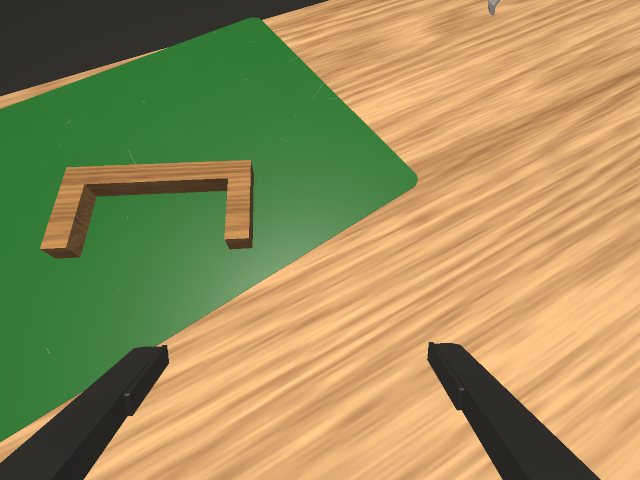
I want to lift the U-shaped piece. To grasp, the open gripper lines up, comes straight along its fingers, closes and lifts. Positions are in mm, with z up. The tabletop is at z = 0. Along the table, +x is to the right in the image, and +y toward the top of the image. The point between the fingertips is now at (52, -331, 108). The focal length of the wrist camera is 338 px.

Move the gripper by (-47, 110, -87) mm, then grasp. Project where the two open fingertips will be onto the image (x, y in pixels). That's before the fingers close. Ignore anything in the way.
(179, 197) and (293, 197)

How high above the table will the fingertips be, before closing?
21 mm

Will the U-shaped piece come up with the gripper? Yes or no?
No

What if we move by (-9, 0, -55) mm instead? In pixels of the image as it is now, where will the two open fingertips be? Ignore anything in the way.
(195, 372) and (367, 370)

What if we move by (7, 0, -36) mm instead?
(224, 368) and (417, 365)

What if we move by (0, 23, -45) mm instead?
(218, 313) and (388, 311)

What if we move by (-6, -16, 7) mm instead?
(121, 416) and (423, 411)

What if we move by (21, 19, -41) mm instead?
(265, 320) and (440, 318)

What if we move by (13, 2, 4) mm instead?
(213, 346) and (478, 343)

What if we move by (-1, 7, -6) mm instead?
(176, 334) and (415, 331)
